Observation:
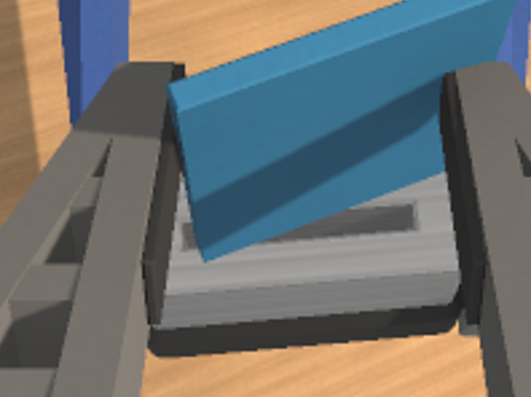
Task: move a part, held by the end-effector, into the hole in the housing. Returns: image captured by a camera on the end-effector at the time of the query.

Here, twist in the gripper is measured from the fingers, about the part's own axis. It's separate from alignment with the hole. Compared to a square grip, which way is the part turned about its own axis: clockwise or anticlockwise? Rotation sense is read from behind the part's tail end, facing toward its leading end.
Anticlockwise
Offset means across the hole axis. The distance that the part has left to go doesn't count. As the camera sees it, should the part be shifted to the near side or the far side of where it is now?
the far side
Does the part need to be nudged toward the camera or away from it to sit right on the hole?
Away from it
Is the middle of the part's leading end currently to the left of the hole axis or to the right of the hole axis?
Right
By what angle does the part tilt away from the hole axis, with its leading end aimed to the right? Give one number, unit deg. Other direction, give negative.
-0.9
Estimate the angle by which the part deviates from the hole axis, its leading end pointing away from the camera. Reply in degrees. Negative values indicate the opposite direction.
-0.6
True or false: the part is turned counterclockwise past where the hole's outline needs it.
True
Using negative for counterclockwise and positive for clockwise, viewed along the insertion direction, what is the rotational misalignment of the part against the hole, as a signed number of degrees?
-17.0°
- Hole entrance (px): (298, 225)
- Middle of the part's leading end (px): (328, 204)
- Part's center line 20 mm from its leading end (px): (338, 110)
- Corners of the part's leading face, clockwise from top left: (195, 242), (448, 147), (458, 167), (204, 263)
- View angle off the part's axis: 20.0°
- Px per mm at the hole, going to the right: 9.4
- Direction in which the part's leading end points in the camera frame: [-0.02, 0.37, 0.93]
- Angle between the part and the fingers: 57.8°
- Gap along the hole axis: 23.8 mm
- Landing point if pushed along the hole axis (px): (324, 279)
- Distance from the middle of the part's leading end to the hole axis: 6.6 mm
